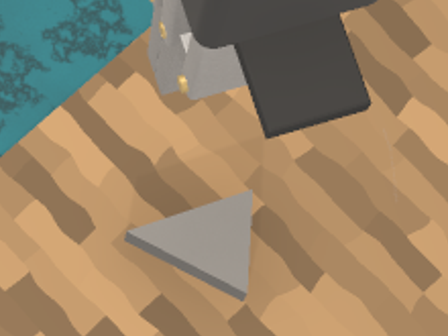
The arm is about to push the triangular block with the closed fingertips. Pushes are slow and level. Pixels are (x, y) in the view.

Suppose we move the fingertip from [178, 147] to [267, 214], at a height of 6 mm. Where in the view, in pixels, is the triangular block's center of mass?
[206, 242]

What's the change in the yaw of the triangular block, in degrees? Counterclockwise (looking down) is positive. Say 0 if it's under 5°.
-35
